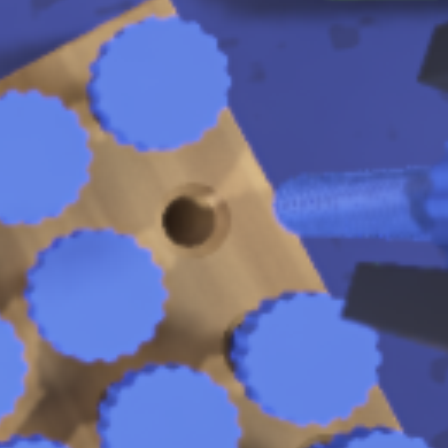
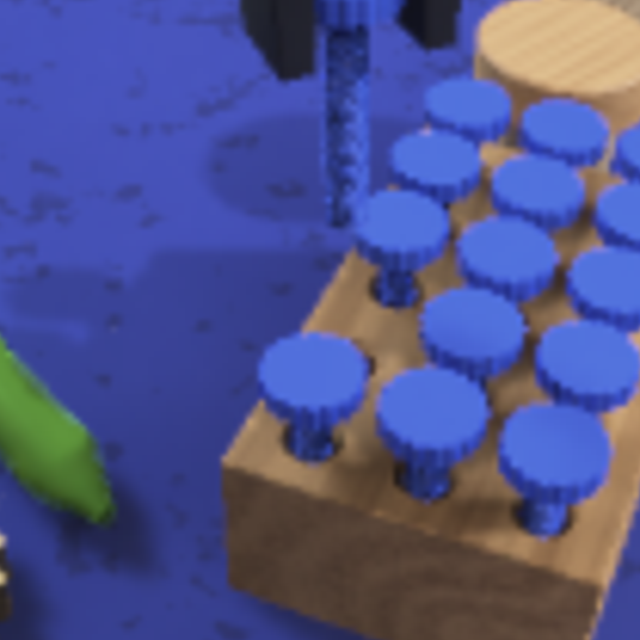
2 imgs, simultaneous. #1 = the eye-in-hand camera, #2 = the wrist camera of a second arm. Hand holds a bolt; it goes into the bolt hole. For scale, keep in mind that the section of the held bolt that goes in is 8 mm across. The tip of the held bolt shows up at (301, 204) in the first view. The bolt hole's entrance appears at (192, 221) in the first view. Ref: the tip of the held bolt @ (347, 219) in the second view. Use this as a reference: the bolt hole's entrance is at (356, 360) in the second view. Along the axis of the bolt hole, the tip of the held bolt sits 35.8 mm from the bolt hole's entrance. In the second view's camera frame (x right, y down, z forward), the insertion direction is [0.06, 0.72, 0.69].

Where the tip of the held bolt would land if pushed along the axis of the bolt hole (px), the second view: (343, 361)
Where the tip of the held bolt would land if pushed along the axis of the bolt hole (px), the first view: (202, 208)
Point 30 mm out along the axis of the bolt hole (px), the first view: (270, 220)
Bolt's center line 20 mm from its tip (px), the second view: (346, 126)
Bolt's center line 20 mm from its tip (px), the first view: (385, 204)
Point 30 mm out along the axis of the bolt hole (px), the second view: (360, 244)
